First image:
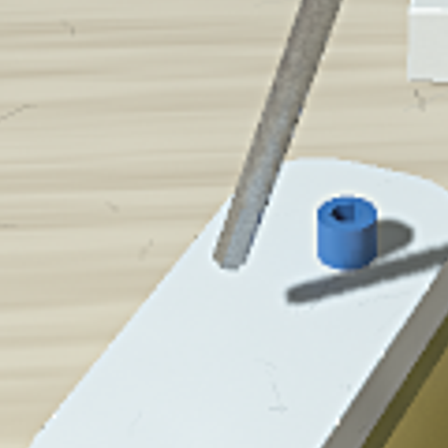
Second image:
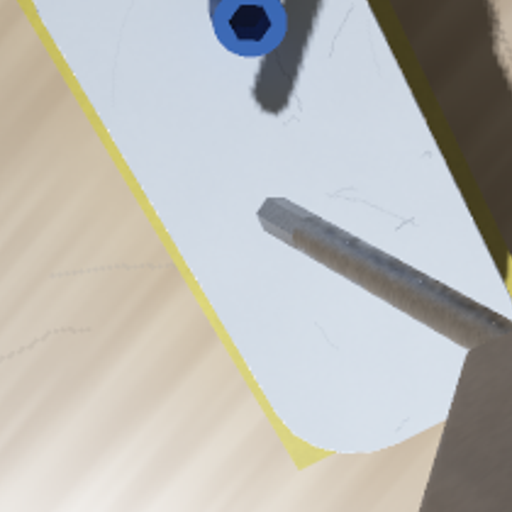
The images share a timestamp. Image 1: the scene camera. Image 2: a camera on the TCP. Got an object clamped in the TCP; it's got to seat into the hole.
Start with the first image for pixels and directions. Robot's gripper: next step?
Swing the object's rear end 17° to the left and 7° further from the camera, pivoting on its tip. Twist it 3° anticlockwise, as seen from its rear end. Move the object 14.3 mm to the right and 14.1 mm further from the camera. Then push it straight in.
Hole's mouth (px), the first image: (347, 213)
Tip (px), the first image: (228, 261)
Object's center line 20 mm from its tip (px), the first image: (274, 133)
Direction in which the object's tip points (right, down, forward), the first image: [-0.23, 0.65, 0.72]
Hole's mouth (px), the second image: (250, 22)
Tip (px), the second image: (273, 213)
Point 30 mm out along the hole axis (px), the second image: (285, 122)
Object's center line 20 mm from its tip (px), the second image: (353, 258)
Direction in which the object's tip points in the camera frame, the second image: [-0.59, -0.24, 0.77]
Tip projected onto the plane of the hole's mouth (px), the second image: (269, 201)
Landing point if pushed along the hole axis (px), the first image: (229, 285)
